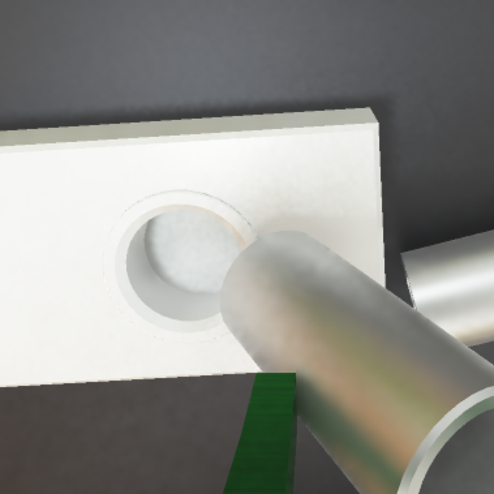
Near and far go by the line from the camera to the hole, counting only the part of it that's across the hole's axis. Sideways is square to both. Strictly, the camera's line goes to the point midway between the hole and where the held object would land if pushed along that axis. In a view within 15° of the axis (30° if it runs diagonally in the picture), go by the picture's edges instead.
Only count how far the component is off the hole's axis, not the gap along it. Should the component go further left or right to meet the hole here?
left

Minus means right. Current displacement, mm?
-21.1 mm

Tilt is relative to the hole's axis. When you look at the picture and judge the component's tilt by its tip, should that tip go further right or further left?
The tip should go further right.

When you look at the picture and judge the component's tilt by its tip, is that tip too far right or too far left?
The tip is too far left.

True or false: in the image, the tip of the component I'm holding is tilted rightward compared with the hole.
False
